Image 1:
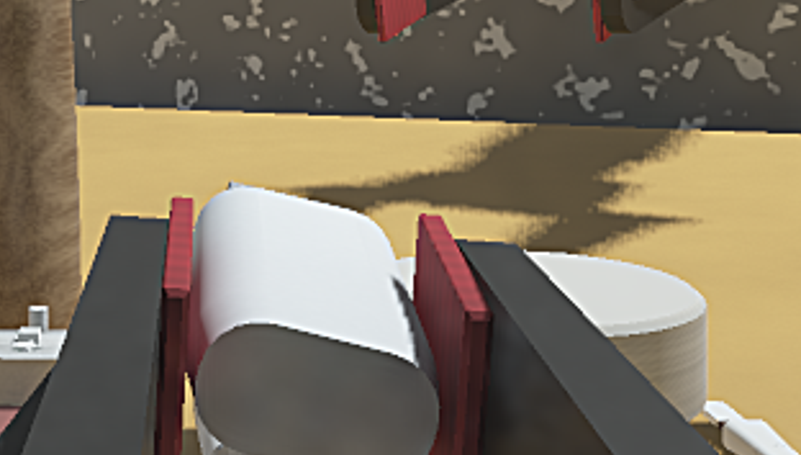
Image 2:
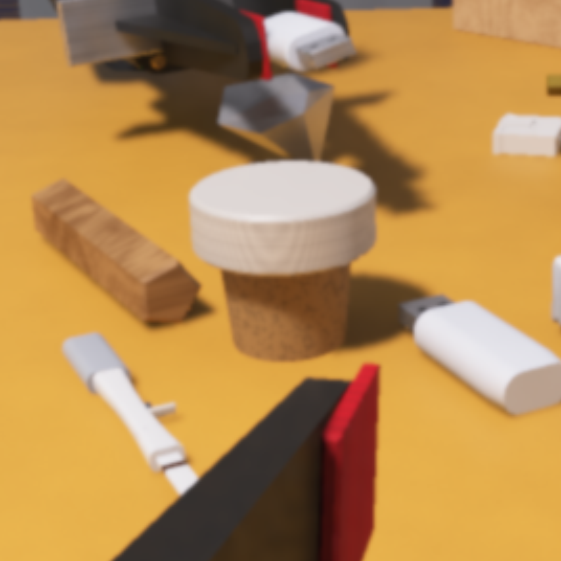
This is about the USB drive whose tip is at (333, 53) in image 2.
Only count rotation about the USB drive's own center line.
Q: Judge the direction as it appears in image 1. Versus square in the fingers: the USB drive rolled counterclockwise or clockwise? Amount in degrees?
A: Clockwise, 10°

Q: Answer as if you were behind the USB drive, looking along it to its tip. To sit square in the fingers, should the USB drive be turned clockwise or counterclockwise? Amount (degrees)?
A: Counterclockwise, 10°

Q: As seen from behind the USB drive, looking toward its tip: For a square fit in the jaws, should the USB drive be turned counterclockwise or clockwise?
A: Counterclockwise

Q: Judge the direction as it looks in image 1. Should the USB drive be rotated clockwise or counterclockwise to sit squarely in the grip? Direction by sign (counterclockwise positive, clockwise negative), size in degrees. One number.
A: 10
